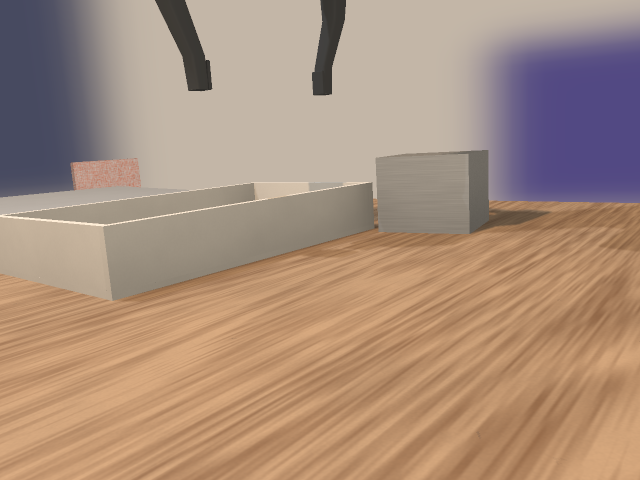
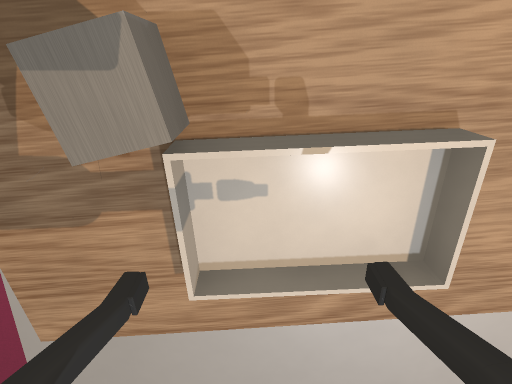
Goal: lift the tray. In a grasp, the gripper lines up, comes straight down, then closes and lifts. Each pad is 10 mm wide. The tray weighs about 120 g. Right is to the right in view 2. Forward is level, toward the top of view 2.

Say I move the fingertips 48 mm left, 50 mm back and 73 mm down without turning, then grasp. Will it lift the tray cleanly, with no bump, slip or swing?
Yes
